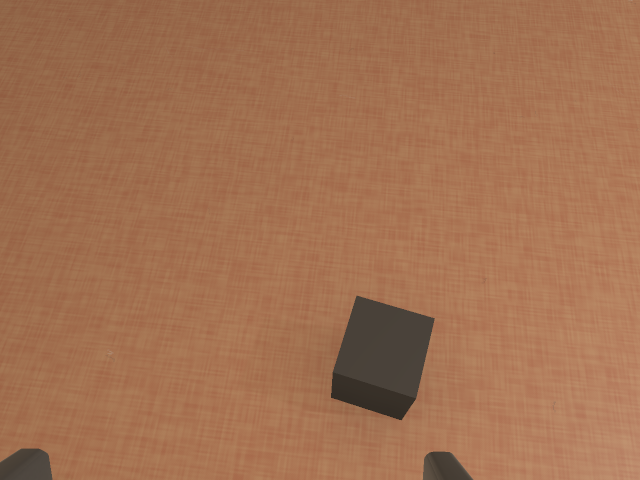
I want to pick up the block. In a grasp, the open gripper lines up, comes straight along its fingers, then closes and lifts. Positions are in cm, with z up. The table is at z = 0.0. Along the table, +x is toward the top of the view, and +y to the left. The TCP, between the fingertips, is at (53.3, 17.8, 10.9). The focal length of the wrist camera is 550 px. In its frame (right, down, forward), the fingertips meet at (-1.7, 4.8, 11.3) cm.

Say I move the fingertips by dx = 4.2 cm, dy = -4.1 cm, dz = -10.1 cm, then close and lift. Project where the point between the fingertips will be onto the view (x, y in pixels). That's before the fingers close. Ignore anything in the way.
(379, 388)

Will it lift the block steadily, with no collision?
Yes
